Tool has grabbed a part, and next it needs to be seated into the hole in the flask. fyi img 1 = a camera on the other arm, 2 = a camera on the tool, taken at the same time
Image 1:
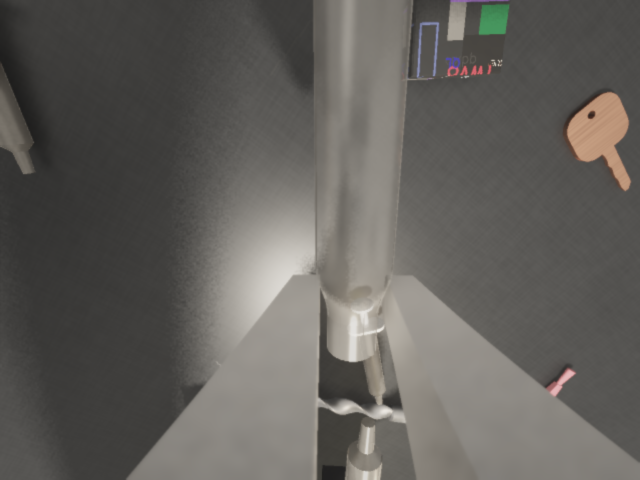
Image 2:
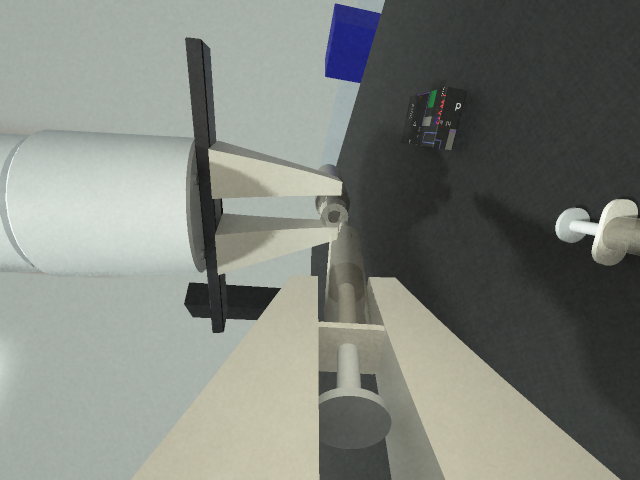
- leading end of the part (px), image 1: (368, 422)
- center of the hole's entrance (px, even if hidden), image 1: (351, 345)
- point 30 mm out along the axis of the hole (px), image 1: (348, 432)
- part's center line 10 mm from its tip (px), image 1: (365, 449)
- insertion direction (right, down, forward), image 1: [0.01, -0.96, -0.29]
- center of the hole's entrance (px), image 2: (334, 216)
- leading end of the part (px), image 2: (344, 226)
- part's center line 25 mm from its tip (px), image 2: (345, 257)
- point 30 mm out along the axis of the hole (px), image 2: (338, 241)
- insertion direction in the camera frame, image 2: [-0.04, -0.39, 0.92]
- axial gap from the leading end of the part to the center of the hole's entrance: 29 mm
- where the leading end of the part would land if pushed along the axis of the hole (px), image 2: (339, 204)
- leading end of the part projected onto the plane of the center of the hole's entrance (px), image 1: (373, 340)
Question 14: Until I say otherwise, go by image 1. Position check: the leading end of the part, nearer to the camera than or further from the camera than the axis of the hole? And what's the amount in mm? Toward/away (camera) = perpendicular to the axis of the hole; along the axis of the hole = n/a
3 mm further
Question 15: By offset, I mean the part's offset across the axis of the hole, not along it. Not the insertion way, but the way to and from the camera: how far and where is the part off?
3 mm too far from the camera
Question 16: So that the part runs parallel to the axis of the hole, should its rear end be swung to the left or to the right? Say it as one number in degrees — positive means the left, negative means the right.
-3
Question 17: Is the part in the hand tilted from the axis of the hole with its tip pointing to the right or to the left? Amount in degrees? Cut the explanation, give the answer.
3 degrees right
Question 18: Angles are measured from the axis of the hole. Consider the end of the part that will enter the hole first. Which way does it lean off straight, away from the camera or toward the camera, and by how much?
Away from the camera, 4°
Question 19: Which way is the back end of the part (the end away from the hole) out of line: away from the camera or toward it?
Toward it
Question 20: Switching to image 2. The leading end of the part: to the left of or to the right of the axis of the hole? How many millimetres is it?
4 mm right
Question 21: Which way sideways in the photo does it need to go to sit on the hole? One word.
left
